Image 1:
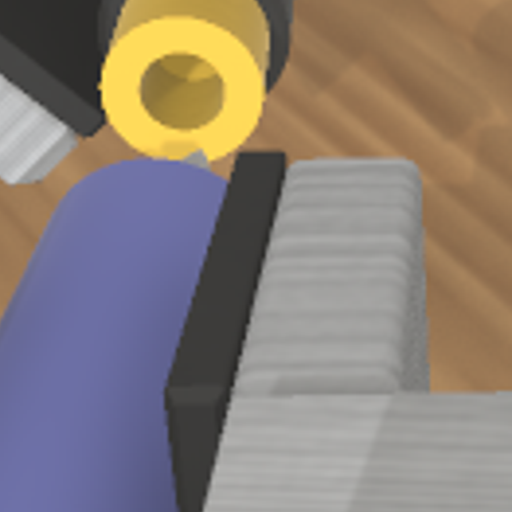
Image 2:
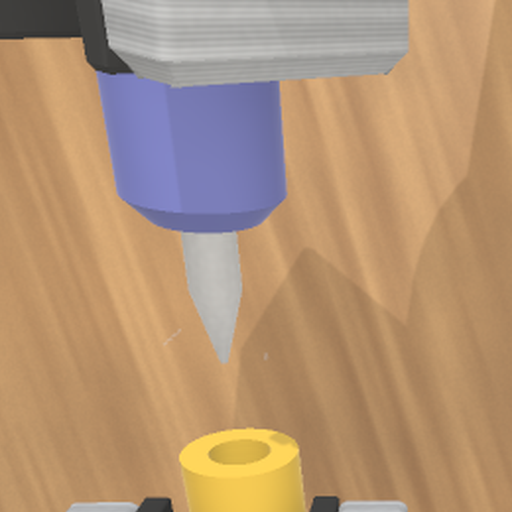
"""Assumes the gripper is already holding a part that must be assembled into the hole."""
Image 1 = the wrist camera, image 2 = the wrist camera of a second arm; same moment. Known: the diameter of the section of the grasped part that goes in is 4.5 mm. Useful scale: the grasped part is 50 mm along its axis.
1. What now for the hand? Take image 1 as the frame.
Swing the part's tail end 4° right, pivoting on its tip. Shift the part 1.9 mm left. Then guide it straight in.
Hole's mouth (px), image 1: (182, 92)
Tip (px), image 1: (199, 154)
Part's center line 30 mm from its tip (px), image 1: (109, 410)
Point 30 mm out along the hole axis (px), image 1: (135, 316)
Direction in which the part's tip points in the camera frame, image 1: [-0.04, -0.46, 0.89]
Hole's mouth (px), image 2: (239, 451)
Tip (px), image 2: (224, 361)
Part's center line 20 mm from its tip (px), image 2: (195, 119)
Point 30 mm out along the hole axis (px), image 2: (184, 92)
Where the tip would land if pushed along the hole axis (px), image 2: (236, 443)
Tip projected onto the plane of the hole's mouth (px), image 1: (208, 103)
